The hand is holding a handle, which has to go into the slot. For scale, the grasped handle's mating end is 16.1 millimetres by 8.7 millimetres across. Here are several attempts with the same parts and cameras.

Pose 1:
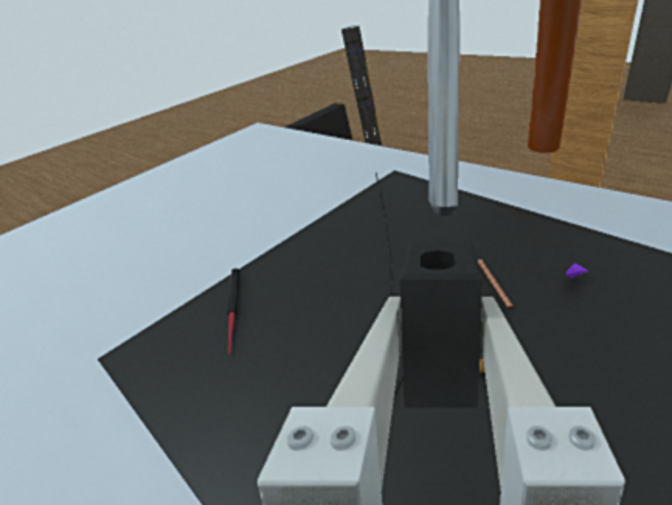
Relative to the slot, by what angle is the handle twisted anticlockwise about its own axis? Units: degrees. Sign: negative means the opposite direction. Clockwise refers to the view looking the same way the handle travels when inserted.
+10.3
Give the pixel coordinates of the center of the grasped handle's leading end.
[443, 212]

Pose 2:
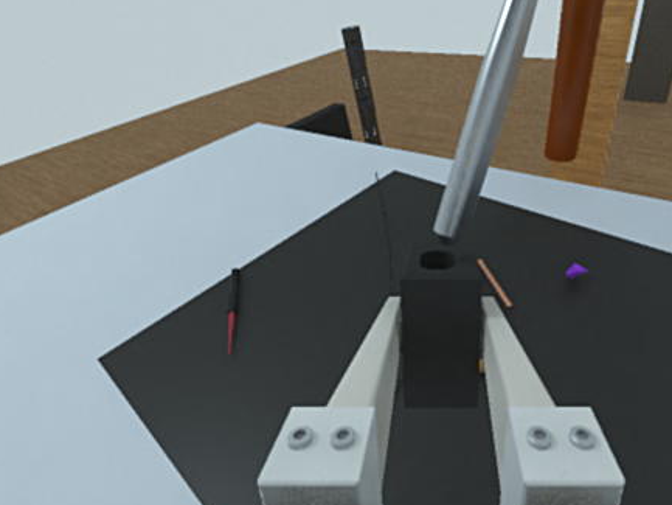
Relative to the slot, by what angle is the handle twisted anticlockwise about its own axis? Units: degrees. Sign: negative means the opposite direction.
-31.1
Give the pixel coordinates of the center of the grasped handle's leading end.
[447, 242]
